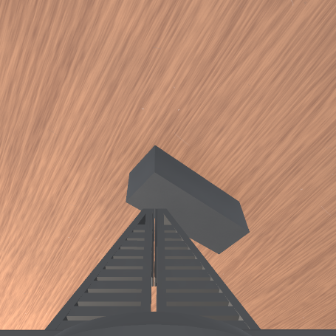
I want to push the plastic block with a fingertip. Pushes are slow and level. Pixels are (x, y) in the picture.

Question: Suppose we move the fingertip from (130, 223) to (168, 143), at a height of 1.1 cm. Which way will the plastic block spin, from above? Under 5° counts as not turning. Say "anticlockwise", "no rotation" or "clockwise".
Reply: clockwise

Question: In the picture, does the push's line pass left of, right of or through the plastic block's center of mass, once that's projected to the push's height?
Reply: Left of it

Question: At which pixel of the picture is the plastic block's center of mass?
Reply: (188, 201)

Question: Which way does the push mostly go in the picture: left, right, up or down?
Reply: up
